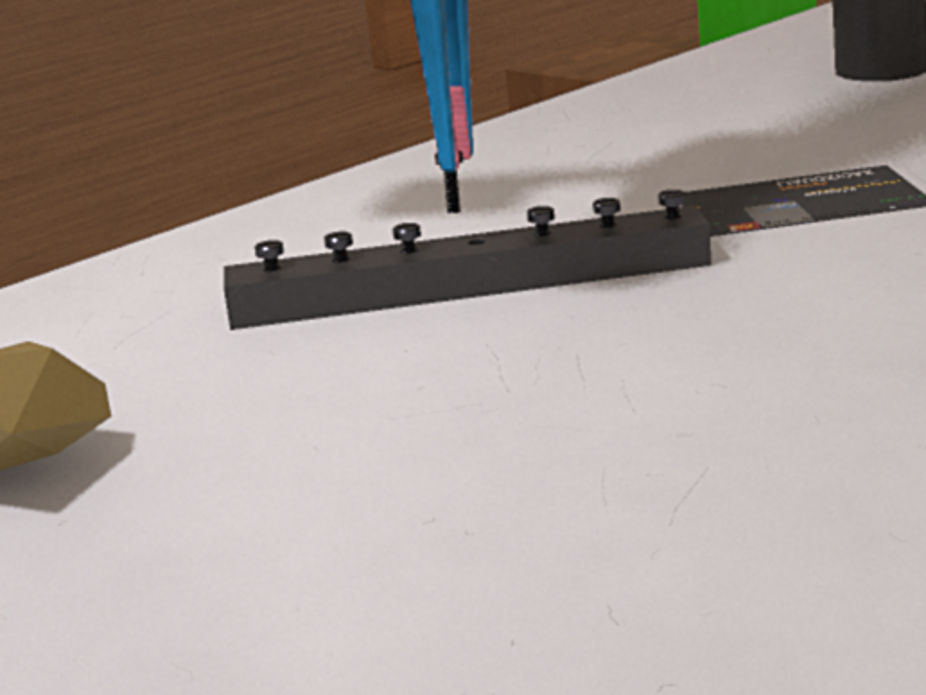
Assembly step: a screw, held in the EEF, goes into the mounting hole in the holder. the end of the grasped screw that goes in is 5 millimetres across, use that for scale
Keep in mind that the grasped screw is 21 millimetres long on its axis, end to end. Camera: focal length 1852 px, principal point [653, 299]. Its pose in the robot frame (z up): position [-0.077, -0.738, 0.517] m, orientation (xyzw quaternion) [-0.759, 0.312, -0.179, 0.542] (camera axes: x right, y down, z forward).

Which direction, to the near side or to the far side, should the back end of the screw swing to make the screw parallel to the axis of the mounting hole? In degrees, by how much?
Can't tell exactly from this view: somewhere between 17 degrees to the near side and 13 degrees to the far side. A closer look or another angle would help.
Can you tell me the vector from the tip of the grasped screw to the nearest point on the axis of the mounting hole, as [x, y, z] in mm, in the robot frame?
[2.9, -6.8, 0.0]
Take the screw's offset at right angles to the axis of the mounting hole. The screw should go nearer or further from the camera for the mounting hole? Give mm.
Nearer, 4 mm.
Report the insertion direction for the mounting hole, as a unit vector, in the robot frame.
[0.00, 0.00, -1.00]
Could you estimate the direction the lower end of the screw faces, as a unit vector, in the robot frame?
[-0.04, -0.02, -1.00]
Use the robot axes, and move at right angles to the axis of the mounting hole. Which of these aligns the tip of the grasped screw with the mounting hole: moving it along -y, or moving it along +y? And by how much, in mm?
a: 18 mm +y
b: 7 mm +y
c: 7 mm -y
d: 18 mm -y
c
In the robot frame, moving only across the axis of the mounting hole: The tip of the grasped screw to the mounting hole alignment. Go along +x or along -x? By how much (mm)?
3 mm +x
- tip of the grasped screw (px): [454, 212]
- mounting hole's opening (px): [476, 242]
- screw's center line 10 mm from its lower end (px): [451, 183]
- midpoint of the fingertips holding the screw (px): [457, 163]
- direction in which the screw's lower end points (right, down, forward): [0.05, 0.95, 0.31]
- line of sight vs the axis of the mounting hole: 72 degrees
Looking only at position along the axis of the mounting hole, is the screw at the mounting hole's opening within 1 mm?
no
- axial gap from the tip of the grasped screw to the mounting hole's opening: 10 mm
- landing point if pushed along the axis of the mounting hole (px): [457, 240]
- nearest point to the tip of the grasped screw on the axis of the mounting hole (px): [473, 213]
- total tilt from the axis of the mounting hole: 2 degrees
